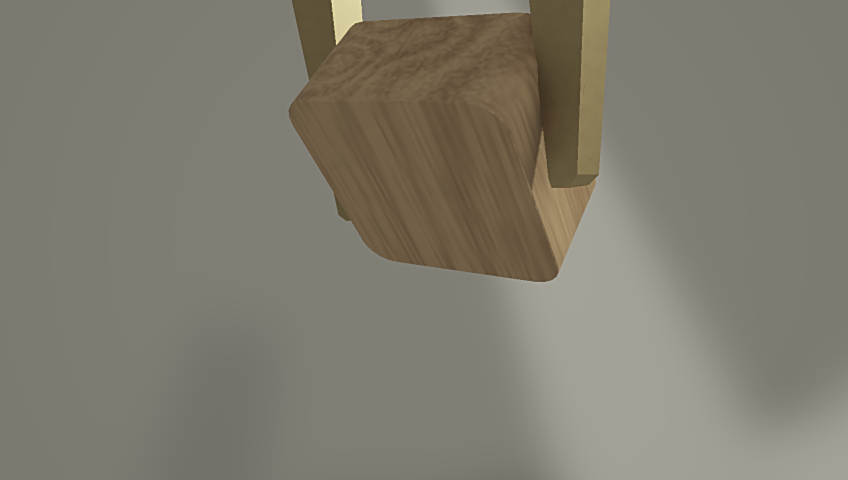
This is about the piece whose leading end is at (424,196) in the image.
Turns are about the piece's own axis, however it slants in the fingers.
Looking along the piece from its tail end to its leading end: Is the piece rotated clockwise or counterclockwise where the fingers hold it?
counterclockwise
